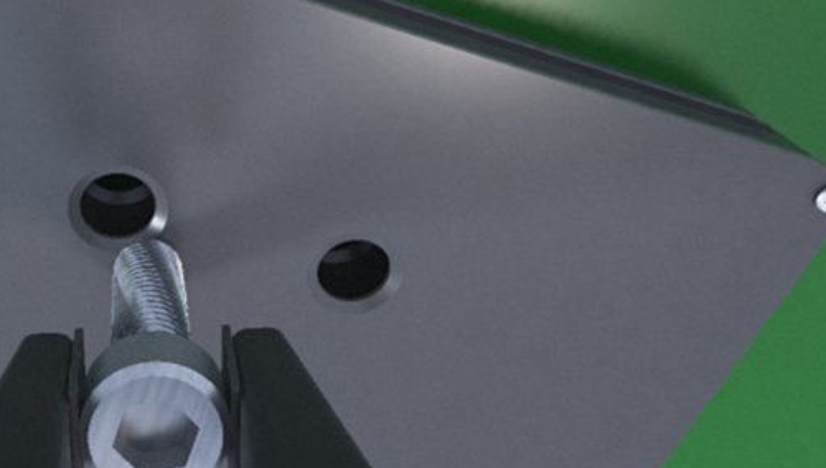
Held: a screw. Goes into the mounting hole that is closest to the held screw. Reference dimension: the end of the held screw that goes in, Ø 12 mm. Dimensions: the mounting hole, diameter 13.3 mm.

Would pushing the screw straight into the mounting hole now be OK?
No. Swing the screw's tail end 12° farther from the camera, pivoting on its leading end. Move the screw 5.2 mm left and 10.5 mm closer to the camera. Then guide it straight in.
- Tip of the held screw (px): (147,269)
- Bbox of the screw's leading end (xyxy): [114, 238, 180, 300]
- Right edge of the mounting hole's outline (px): (156,209)
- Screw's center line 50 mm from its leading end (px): (155,426)
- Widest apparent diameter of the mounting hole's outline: 77 px
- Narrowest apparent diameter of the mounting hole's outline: 66 px
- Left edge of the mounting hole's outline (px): (79,209)
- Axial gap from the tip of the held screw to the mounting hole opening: 2.5 mm
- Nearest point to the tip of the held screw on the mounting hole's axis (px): (117,217)
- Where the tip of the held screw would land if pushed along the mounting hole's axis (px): (147,261)
